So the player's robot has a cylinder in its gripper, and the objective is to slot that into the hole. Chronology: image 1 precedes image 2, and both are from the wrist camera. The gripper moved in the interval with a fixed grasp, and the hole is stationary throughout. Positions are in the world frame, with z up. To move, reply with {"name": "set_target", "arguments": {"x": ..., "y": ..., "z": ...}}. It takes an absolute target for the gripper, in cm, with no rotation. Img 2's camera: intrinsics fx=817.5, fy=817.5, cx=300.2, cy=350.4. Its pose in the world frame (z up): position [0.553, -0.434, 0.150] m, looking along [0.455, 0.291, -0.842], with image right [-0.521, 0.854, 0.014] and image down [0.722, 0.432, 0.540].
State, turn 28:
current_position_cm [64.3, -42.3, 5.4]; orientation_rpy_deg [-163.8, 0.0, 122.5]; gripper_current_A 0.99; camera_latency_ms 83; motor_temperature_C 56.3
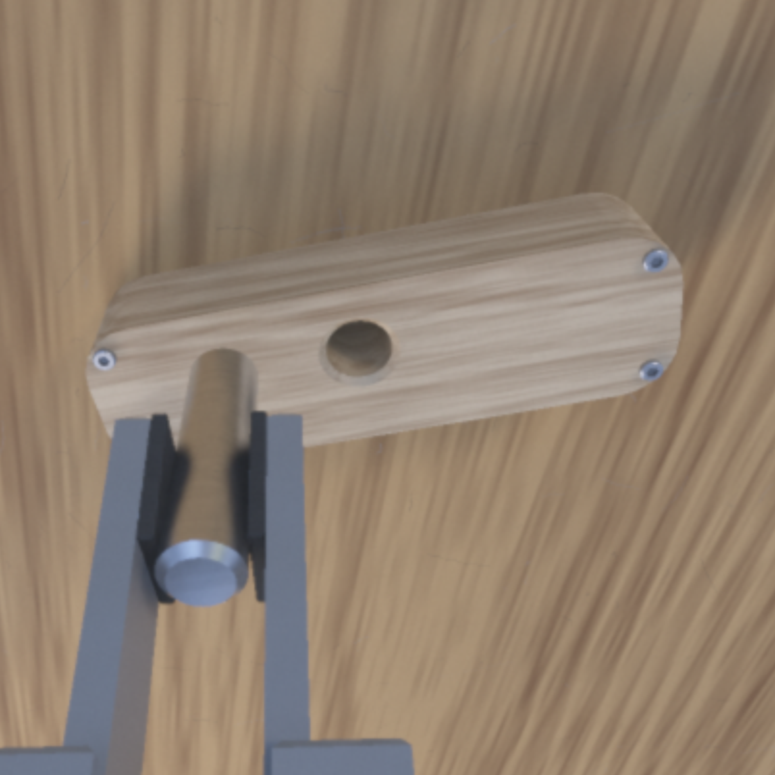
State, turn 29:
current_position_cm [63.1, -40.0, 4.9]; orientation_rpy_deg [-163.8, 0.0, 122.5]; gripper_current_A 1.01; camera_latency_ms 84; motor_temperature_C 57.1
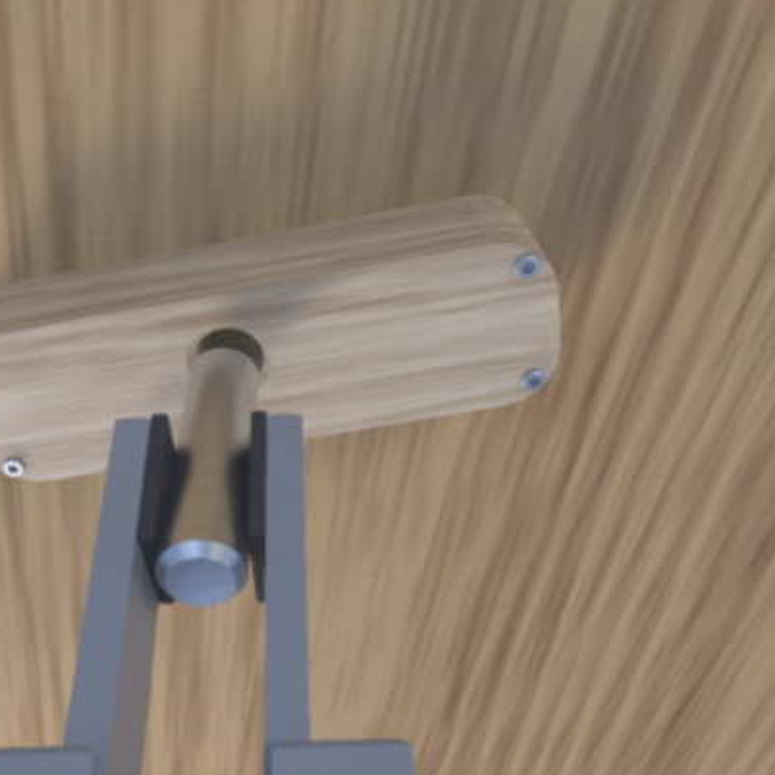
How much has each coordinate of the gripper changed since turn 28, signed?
[-1.2, 2.3, -0.5]

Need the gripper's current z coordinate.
4.9 cm

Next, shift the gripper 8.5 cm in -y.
{"name": "set_target", "arguments": {"x": 63.1, "y": -48.5, "z": 4.9}}
